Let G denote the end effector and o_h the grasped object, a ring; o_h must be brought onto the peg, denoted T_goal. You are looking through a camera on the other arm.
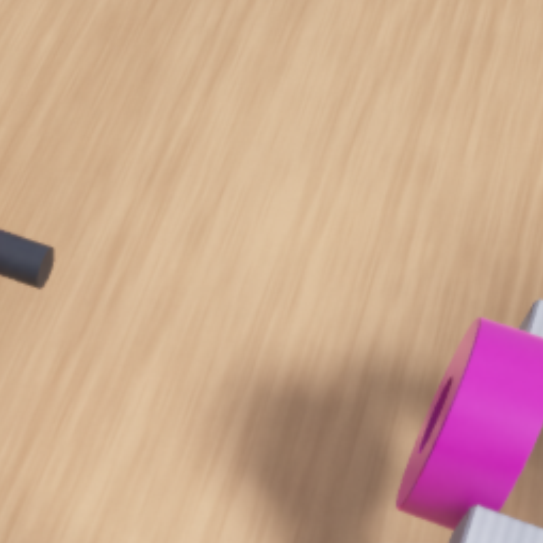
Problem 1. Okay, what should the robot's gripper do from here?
It's lined up and straight, so guide it straight on.
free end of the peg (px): (46, 268)
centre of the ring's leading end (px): (435, 414)
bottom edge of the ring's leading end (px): (395, 508)
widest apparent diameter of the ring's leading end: 209 px
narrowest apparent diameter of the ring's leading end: 19 px
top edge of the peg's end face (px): (52, 247)
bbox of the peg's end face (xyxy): [37, 247, 54, 289]

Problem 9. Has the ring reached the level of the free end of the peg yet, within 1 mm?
no
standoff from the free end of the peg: 0.0636 m
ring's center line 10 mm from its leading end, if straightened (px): (502, 438)
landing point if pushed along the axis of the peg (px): (42, 278)
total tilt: 0°
